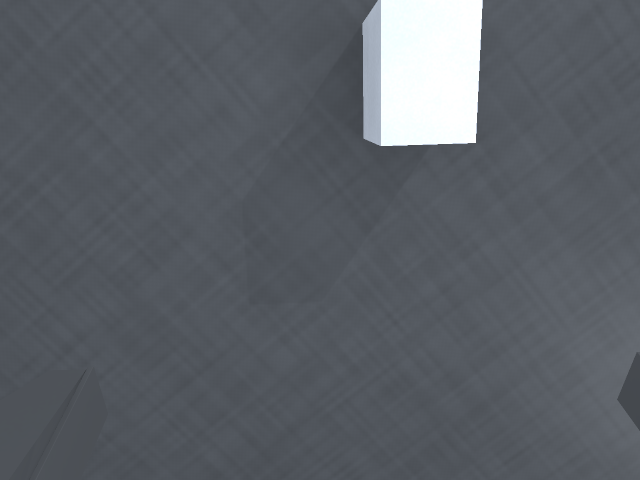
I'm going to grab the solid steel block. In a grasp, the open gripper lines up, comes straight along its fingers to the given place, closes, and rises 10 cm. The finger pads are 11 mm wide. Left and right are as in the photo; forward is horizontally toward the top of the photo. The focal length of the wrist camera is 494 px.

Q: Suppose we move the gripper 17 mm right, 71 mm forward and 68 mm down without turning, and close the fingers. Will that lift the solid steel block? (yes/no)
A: yes
